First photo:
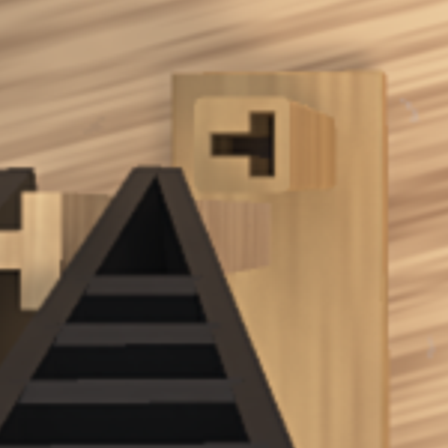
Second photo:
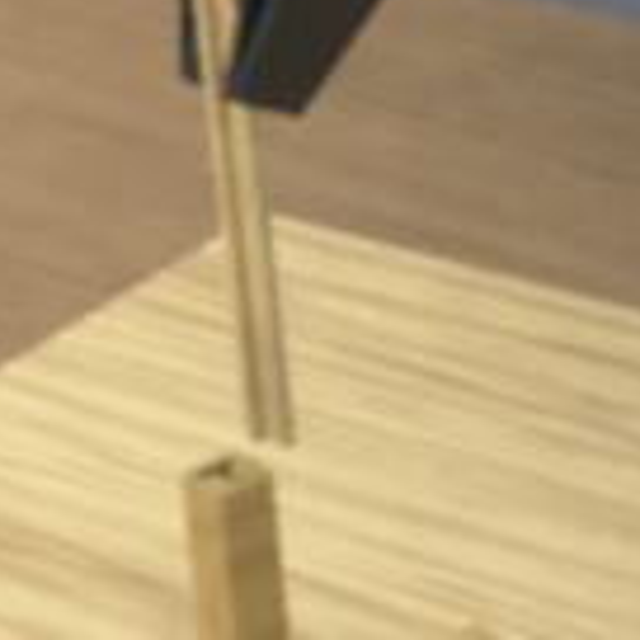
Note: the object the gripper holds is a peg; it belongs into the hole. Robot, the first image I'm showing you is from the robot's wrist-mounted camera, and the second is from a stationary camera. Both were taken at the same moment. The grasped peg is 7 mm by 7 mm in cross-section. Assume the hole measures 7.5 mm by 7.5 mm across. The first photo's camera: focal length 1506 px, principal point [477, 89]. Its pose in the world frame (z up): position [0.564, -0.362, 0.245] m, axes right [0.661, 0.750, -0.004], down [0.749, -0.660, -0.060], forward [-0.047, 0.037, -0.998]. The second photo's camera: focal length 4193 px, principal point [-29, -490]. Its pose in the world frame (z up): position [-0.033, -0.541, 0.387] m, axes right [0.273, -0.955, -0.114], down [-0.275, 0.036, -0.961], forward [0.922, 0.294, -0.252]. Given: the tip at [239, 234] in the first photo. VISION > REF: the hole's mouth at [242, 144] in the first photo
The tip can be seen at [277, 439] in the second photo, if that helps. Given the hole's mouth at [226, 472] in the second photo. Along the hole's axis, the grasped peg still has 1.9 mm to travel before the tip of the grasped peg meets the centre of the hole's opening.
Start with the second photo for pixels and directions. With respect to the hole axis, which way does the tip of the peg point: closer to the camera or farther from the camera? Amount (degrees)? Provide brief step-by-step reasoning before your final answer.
If it were straight, the peg would be seen about 63° from end-on
It's seen about 61° from end-on
Its back end leans 63 - 61 = 2° closer to the camera, so its tip points farther from the camera
So: 2° farther

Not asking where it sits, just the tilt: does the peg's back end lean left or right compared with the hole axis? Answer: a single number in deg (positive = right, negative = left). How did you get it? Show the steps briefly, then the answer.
Tip at [277, 439]
50 mm back along its center line: [244, 151]
If it were straight, that would be at [246, 147]
The difference has a component of 2.9 px left
At about 6.47 px/mm, that's 2.9 / 6.47 = 0.4 mm
Its back end leans asin(0.4 / 50) = 0° that way
So: 0

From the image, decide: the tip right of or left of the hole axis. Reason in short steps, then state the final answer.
Tip at [277, 439], hole at [226, 472]
Gap along the axis ≈ 1.9 mm
Pushed straight in, it lands at [278, 450]
Its miss has a component of 53.9 px right
Scale that way ≈ 6.36 px/mm
Offset = 53.9 / 6.36 = 8.5 mm
So: Right

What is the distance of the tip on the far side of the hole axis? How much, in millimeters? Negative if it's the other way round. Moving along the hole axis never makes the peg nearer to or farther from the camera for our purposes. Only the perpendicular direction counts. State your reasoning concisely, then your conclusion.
Tip at [277, 439], hole at [226, 472]
Gap along the axis ≈ 1.9 mm
Pushed straight in, it lands at [278, 450]
Its miss has a component of 17.4 px farther from the camera
Scale that way ≈ 3.03 px/mm
Offset = 17.4 / 3.03 = 5.7 mm
So: 5.7
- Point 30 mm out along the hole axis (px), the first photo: [191, 137]
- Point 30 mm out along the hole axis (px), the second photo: [207, 297]
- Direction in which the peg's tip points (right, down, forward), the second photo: [0.12, 0.95, 0.28]
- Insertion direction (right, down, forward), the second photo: [0.11, 0.96, 0.25]
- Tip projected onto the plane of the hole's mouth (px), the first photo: [242, 234]
